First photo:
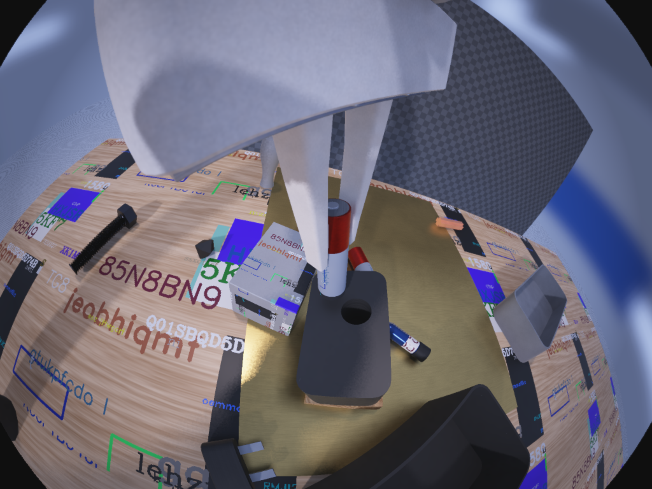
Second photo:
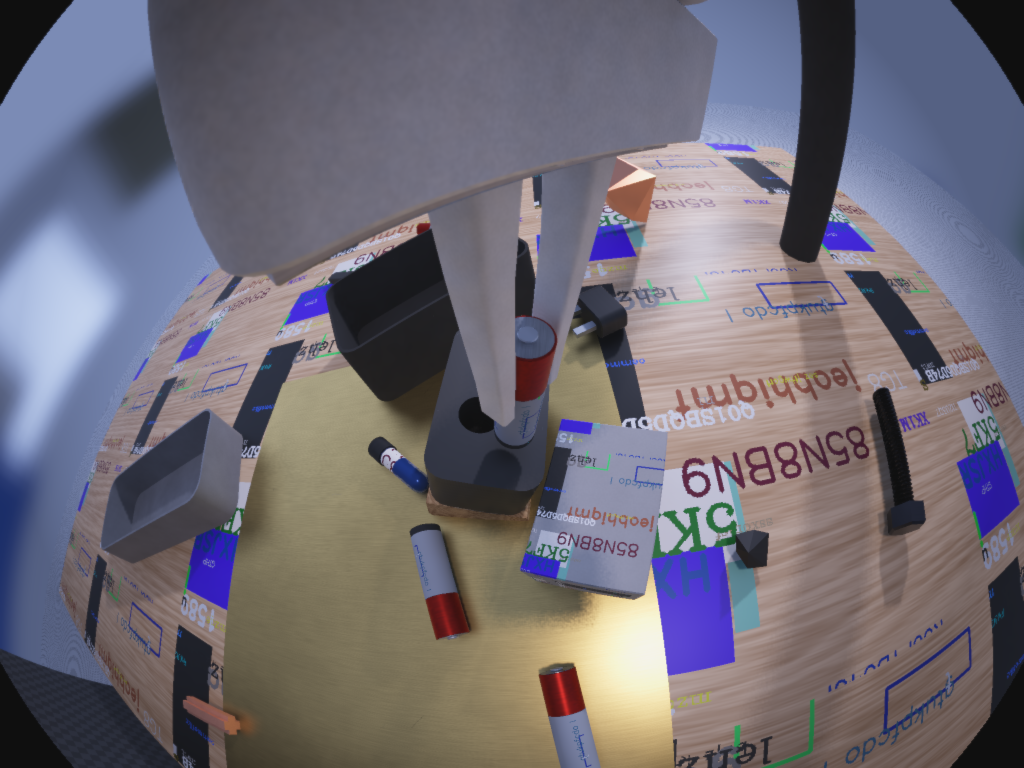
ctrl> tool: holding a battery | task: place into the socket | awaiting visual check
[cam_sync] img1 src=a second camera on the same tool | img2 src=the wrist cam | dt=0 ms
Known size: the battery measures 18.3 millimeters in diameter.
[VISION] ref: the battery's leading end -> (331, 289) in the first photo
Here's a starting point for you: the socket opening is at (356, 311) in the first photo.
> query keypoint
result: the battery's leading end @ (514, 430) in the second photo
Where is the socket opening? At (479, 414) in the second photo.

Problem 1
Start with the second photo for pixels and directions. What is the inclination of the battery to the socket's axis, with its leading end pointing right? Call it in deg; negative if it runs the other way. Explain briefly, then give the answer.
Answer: Leading end at (514, 430)
50 mm back along its center line: (523, 365)
If it were straight, that would be at (535, 361)
The difference has a component of 10.9 px left
At about 2.98 px/mm, that's 10.9 / 2.98 = 3.7 mm
Its rear end leans asin(3.7 / 50) = 4° that way, so its leading end points right
=> +4

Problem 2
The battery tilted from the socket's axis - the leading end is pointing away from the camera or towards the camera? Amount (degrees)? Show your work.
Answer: If it were straight, the battery would be seen about 29° from end-on
It's seen about 26° from end-on
Its rear end leans 29 - 26 = 3° towards the camera, so its leading end points away from the camera
=> away, 3 degrees

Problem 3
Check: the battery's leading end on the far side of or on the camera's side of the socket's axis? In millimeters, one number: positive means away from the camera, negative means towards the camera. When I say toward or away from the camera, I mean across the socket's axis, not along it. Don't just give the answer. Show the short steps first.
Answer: The second photo: leading end at (514, 430), socket at (479, 414)
The first photo: leading end at (331, 289), socket at (356, 311)
Let g be the gap along the axis, d the offset away from the second photo's camera, and s the offset to the right in the second photo
s ≈ 17.5 mm
In the second photo it looks -5.5 mm out along the axis: 0.51 g + 0.86 d - 0.08 s = -5.5
In the first photo it looks 14.1 mm out along the axis: 0.5 g - 0.87 d + 0.04 s = 14.1
Solving: g = 9.1 mm, d = -10.2 mm
=> -10.2

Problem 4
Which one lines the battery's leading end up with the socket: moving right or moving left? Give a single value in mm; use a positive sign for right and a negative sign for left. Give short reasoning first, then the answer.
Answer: Leading end at (514, 430), socket at (479, 414)
Gap along the axis ≈ 9.2 mm
Pushed straight in, it lands at (511, 439)
Its miss has a component of 36.5 px right
Scale that way ≈ 2.09 px/mm
Offset = 36.5 / 2.09 = 17.5 mm
=> -17.5
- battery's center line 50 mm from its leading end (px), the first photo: (332, 231)
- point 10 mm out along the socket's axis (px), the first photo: (356, 303)
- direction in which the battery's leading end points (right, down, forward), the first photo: [0.01, 0.75, 0.66]
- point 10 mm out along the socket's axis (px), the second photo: (480, 403)
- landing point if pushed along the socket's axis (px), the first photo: (332, 297)
